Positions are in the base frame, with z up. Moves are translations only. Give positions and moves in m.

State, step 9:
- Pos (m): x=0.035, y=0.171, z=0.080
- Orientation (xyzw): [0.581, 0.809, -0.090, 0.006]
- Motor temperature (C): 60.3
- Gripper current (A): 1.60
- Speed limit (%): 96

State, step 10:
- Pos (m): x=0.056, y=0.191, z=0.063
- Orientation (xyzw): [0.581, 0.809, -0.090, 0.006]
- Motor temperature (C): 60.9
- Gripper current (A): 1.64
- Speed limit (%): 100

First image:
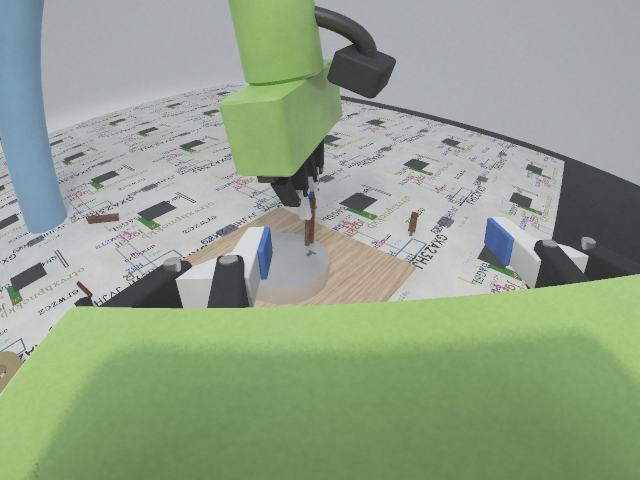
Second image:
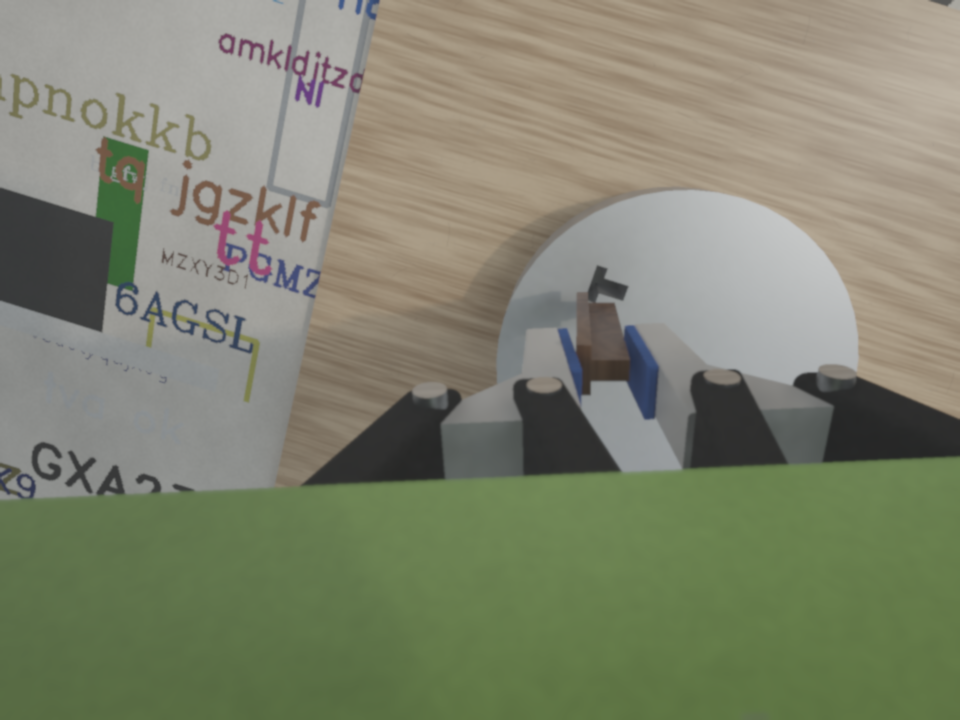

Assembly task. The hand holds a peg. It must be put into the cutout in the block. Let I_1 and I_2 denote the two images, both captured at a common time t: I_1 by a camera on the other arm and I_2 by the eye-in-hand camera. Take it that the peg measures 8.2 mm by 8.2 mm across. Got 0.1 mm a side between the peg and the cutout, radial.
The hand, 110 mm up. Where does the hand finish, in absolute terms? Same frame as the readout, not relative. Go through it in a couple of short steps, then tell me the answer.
Now at x=0.056, y=0.191, z=0.063
Move by x=0.000, y=0.000, z=0.110
x: 0.056 + 0.000 = 0.056
y: 0.191 + 0.000 = 0.191
z: 0.063 + 0.110 = 0.173
Answer: x=0.056, y=0.191, z=0.173
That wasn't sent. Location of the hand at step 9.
x=0.035, y=0.171, z=0.080
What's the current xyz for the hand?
x=0.056, y=0.191, z=0.063
